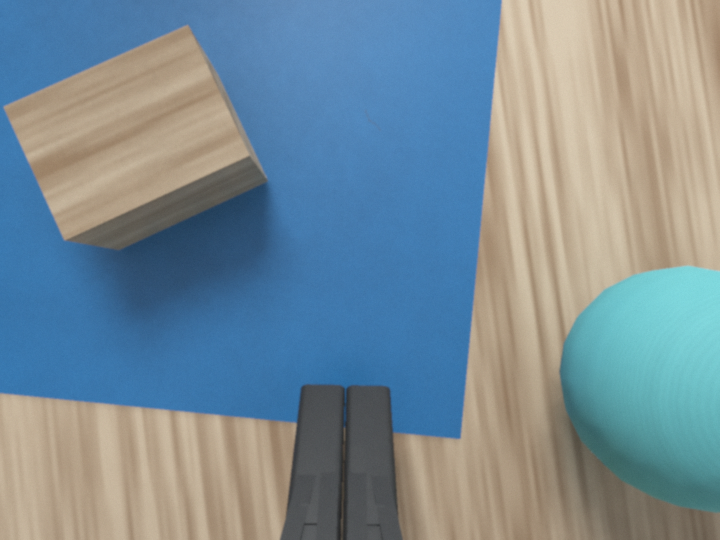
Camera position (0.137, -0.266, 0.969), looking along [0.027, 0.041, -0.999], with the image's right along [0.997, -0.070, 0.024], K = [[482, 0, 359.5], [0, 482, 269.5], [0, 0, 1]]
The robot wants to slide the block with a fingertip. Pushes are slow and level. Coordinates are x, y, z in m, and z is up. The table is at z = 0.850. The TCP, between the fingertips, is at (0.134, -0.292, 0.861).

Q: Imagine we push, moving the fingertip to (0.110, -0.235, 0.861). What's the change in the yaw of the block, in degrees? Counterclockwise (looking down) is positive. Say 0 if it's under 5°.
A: 22

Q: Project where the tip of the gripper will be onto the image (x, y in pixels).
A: (221, 161)

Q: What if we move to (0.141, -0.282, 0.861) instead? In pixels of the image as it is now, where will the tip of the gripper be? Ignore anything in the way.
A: (369, 357)

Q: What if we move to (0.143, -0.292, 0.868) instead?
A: (387, 411)
